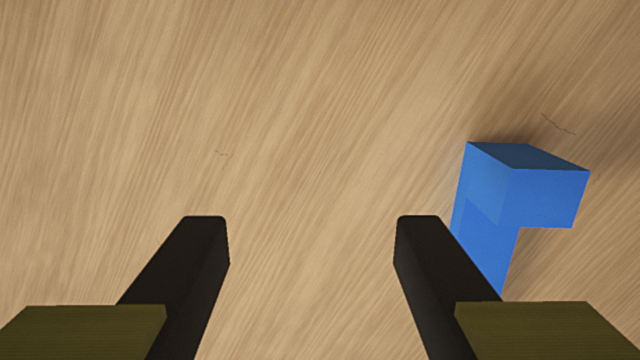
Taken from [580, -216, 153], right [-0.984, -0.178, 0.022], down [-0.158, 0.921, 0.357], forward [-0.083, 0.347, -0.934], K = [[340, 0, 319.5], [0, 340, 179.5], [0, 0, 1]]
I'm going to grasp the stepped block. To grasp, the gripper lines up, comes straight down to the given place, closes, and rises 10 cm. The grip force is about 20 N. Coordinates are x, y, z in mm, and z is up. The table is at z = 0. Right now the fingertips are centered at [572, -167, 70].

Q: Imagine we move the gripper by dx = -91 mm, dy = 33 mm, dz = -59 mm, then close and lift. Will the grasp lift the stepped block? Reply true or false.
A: false
